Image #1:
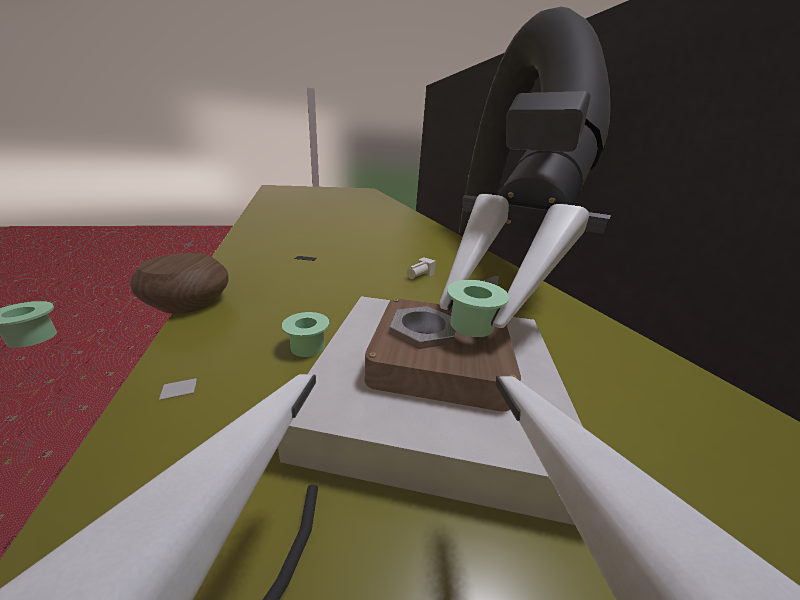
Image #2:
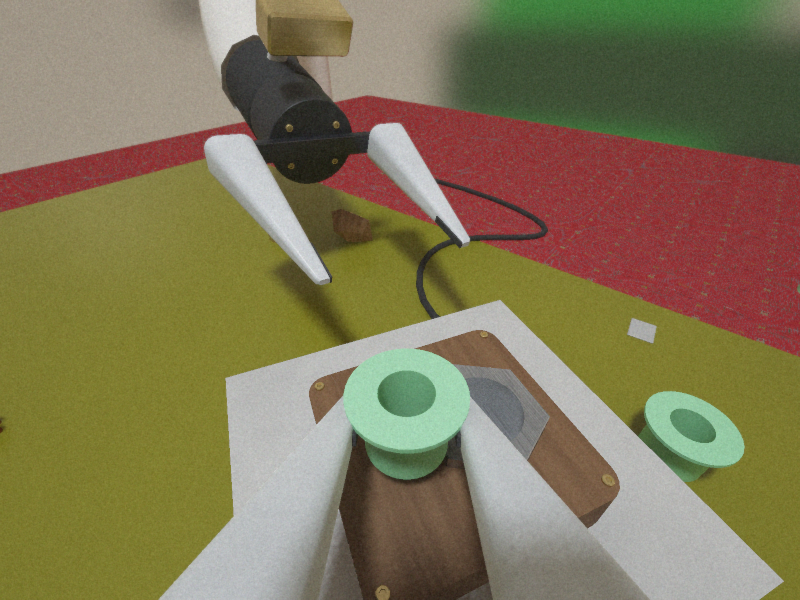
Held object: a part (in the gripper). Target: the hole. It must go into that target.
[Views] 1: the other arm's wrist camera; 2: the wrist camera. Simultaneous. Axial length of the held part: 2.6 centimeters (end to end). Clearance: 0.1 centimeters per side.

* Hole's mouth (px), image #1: (423, 321)
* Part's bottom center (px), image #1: (471, 325)
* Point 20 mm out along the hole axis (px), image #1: (426, 297)
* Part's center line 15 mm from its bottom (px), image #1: (475, 306)
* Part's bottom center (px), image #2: (406, 439)
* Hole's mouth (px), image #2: (482, 408)
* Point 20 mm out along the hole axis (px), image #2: (489, 376)
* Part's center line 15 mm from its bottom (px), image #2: (406, 414)
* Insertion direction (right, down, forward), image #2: [0.01, 0.78, 0.62]
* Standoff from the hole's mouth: 2.0 mm
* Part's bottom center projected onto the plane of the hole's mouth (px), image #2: (406, 442)
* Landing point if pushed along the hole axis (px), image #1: (471, 327)
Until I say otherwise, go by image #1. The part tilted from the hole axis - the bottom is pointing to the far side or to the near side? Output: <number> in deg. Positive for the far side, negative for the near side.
2
